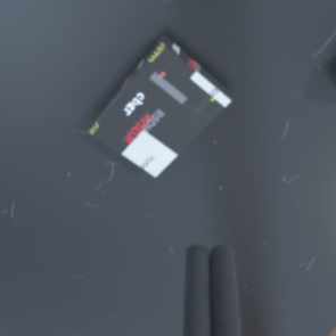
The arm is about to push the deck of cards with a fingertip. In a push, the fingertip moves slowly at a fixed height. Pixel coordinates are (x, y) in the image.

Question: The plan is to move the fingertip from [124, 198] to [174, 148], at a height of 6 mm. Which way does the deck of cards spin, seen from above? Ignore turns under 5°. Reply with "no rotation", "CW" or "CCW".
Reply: CCW
